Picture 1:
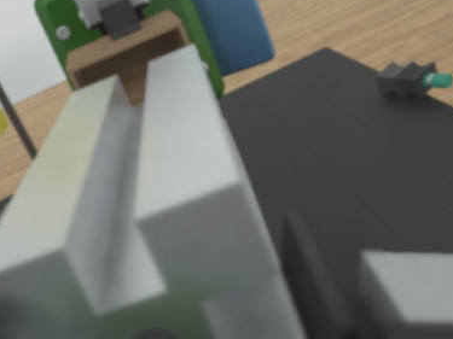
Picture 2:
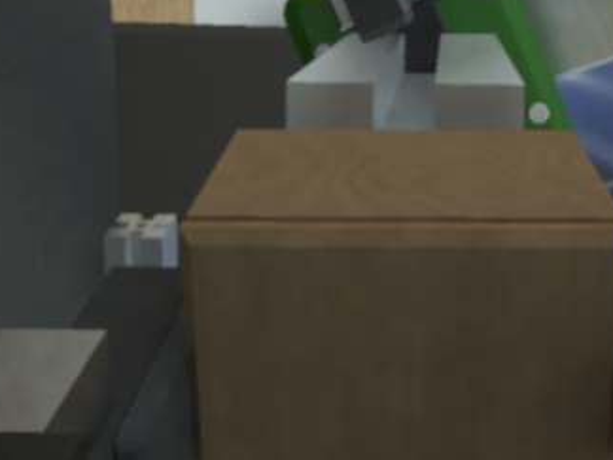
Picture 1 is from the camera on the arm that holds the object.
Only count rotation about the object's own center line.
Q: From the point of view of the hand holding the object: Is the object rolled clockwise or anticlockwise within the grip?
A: anticlockwise

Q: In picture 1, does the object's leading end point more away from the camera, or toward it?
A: away
